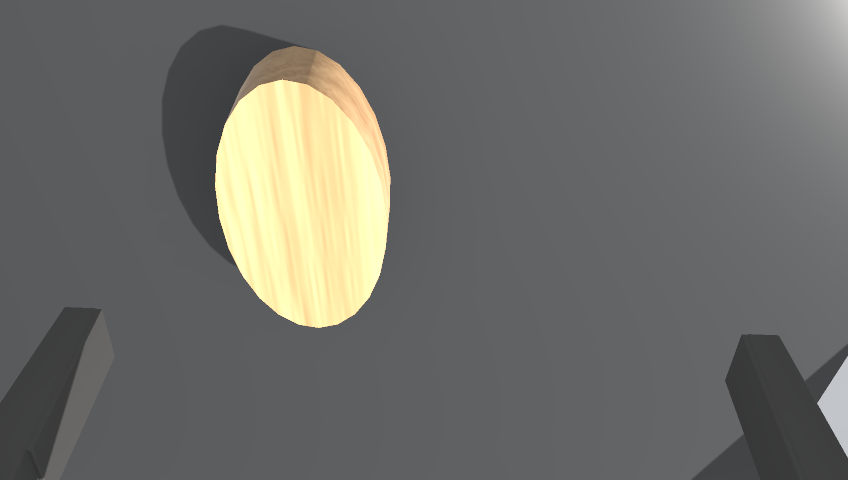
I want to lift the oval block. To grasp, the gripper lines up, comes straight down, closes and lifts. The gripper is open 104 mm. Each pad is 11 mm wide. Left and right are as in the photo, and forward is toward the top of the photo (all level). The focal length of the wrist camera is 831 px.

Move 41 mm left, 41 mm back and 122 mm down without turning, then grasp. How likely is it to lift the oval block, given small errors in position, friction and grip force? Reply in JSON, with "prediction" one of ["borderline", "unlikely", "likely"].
{"prediction": "likely"}

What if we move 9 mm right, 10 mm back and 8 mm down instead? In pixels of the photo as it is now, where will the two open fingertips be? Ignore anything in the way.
(184, 345) and (757, 367)

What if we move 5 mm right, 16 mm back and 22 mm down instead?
(188, 317) and (709, 337)

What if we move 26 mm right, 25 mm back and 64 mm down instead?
(324, 226) and (747, 243)

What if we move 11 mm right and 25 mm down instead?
(211, 242) and (758, 264)
